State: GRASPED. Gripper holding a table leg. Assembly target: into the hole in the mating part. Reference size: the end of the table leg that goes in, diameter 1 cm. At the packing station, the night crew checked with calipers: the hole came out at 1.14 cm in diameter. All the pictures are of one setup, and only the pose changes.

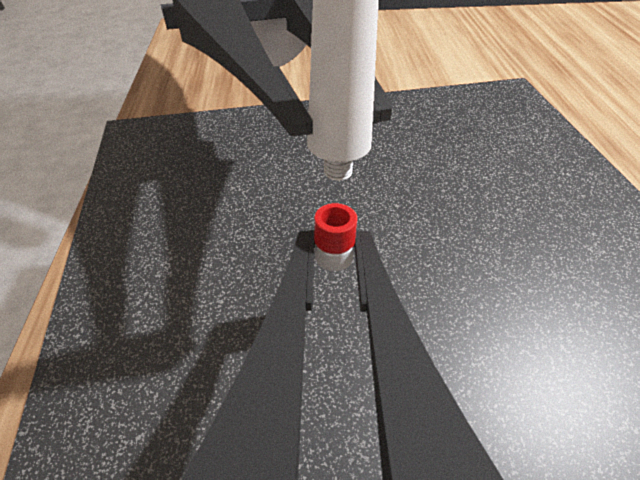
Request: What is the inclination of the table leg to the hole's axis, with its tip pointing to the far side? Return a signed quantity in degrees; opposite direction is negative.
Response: 0

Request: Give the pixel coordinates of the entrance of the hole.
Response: (335, 216)

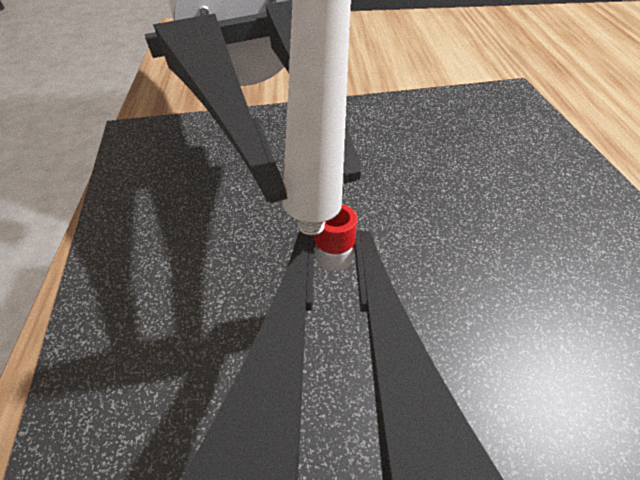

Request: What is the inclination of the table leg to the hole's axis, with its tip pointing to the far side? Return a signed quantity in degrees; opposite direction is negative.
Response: -1

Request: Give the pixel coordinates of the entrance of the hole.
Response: (335, 216)

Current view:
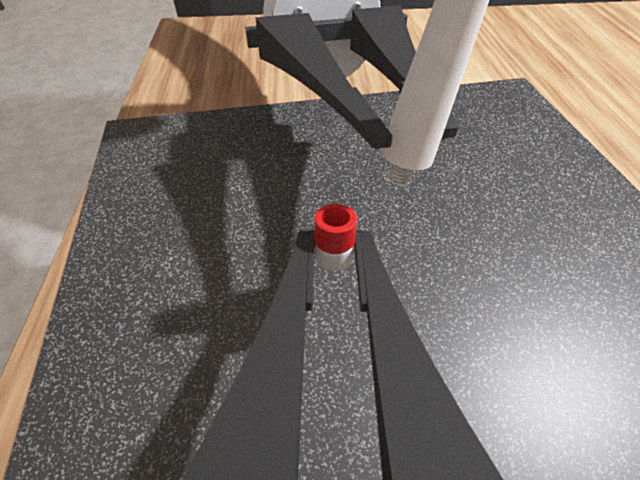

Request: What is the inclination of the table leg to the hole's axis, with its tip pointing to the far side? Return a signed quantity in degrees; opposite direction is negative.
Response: -3

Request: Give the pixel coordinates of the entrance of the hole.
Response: (335, 216)

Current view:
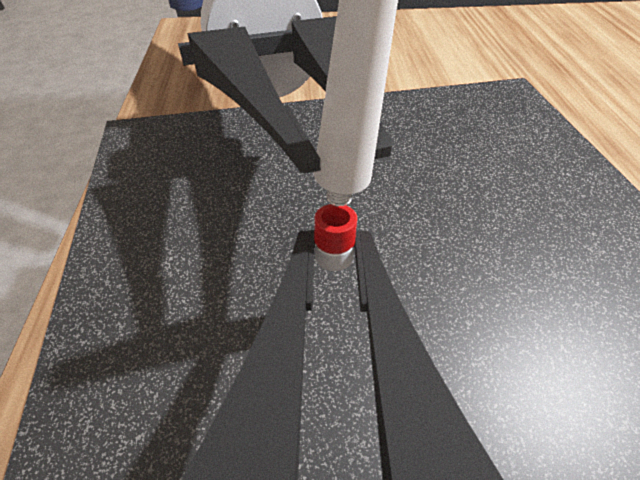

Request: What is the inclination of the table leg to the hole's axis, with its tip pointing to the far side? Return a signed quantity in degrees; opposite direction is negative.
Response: 3

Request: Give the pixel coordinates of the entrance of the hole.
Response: (335, 216)
